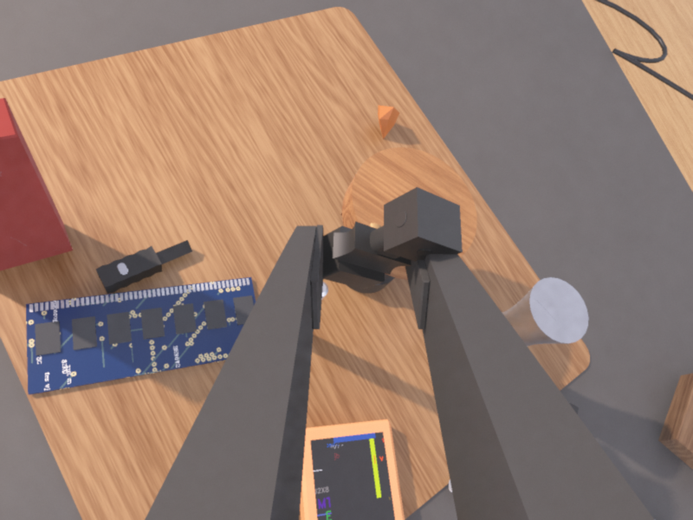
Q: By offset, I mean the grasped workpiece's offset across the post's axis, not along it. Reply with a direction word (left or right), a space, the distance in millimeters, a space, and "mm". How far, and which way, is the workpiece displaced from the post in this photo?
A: right 3 mm

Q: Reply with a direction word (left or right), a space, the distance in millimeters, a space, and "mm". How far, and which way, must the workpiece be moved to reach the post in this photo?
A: left 3 mm

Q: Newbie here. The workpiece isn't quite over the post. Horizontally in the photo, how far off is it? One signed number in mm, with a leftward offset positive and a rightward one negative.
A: -3 mm

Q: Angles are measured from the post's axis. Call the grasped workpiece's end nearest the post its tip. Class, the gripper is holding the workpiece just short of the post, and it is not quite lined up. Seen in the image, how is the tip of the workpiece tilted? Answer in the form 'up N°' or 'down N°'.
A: up 3°

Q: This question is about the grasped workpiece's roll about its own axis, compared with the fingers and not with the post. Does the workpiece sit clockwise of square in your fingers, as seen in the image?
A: Yes

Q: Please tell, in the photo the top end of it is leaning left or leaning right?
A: right

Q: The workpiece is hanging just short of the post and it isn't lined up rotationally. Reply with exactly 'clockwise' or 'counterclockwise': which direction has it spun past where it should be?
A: counterclockwise
